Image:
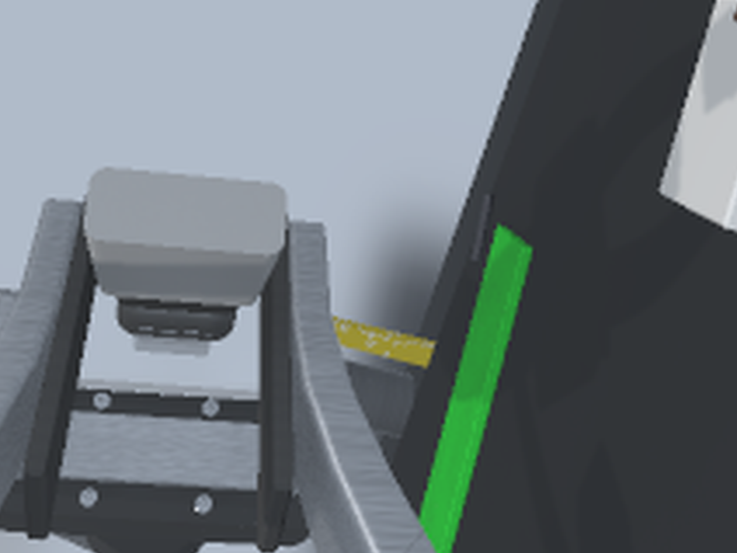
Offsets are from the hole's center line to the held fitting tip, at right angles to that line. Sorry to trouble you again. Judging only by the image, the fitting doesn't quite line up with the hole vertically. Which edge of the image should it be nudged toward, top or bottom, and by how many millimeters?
Top, 1 mm

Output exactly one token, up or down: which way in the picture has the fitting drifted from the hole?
down
